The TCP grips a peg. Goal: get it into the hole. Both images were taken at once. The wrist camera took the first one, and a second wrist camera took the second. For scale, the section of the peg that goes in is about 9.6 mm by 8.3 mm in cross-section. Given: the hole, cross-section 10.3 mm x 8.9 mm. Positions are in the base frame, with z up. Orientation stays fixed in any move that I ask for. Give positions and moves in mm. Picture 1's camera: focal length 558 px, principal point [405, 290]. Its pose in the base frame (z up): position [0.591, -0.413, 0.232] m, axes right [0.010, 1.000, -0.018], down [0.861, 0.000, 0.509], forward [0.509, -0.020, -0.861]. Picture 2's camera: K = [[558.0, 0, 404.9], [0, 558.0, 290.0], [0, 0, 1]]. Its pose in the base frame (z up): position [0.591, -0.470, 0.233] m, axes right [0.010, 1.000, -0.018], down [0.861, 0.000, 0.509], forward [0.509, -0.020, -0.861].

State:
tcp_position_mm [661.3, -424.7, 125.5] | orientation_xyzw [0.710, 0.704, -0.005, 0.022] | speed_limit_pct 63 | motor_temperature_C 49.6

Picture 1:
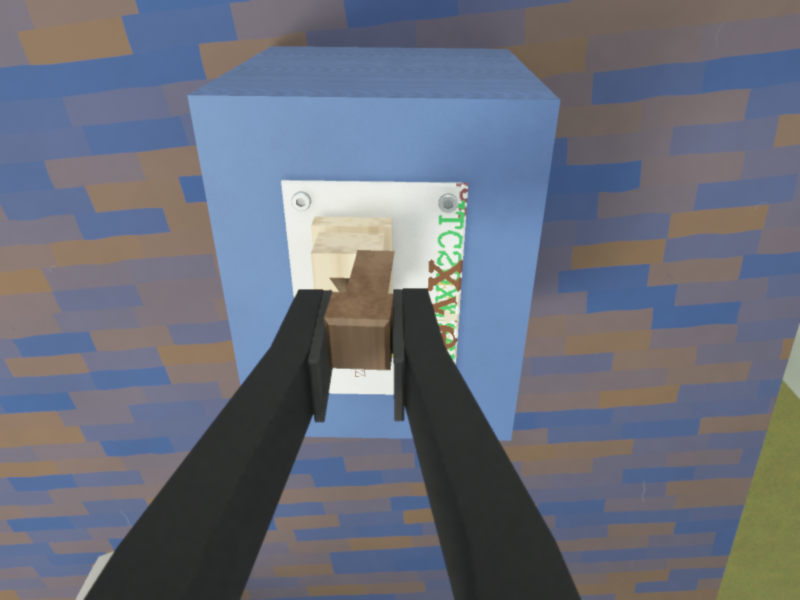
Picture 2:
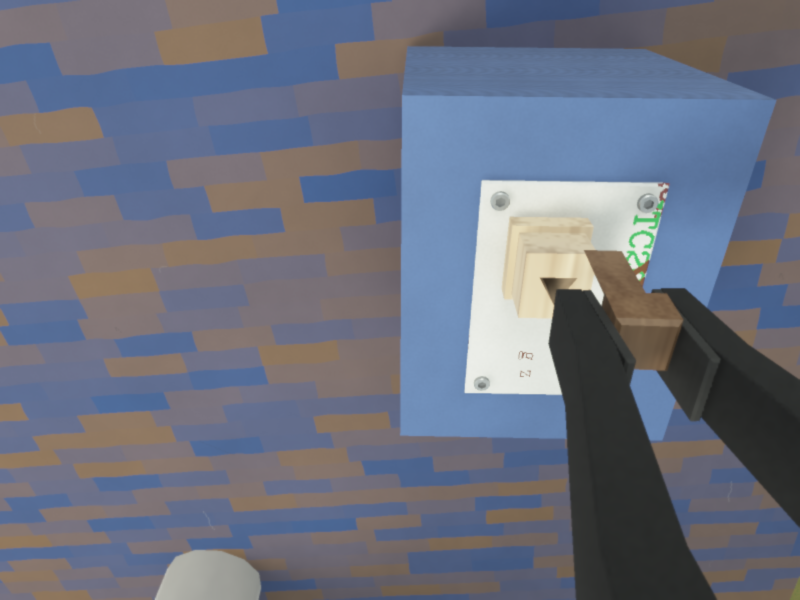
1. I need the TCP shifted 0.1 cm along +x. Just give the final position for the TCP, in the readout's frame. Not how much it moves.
[662.3, -424.7, 125.5]

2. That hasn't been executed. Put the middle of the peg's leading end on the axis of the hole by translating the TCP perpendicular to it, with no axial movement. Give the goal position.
[672.5, -433.2, 125.5]
